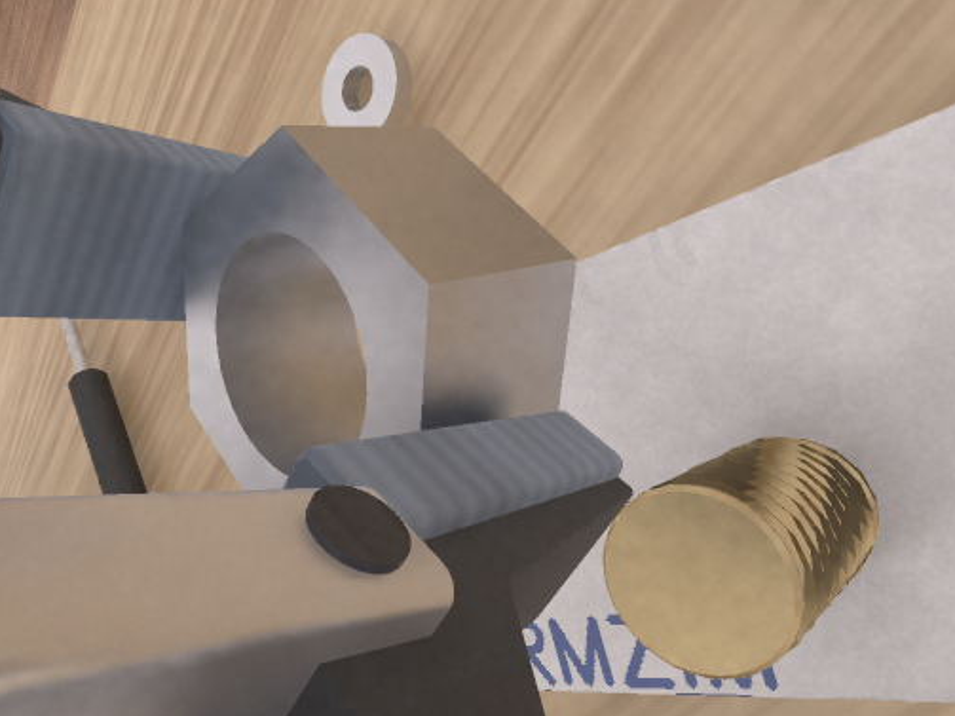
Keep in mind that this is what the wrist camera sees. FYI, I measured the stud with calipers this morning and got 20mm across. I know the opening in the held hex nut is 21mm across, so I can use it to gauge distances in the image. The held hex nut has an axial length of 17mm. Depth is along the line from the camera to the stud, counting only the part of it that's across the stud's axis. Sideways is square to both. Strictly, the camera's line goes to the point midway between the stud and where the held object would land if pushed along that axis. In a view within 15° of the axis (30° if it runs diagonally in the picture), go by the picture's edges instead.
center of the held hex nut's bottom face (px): (425,327)
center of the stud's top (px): (691,582)
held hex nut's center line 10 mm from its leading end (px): (346,345)
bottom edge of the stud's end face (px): (727,675)
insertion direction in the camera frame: [0.70, -0.09, 0.71]
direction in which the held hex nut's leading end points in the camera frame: [0.75, -0.20, 0.63]
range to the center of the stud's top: 8.5 cm
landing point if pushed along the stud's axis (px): (519,320)
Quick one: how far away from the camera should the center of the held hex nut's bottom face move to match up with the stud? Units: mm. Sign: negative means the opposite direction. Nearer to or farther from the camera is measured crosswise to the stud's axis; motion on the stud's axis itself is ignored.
-7.8
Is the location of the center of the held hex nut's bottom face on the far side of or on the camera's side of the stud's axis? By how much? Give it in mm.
7.8 mm to the far side
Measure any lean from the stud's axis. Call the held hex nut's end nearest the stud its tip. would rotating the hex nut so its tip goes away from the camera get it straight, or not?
yes
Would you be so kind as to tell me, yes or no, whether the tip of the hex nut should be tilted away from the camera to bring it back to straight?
Yes
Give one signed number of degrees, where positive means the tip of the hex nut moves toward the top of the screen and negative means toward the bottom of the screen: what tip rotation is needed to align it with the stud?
-3.9
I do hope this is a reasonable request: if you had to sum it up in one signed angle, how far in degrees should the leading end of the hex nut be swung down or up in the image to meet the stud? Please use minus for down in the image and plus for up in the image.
-3.9°
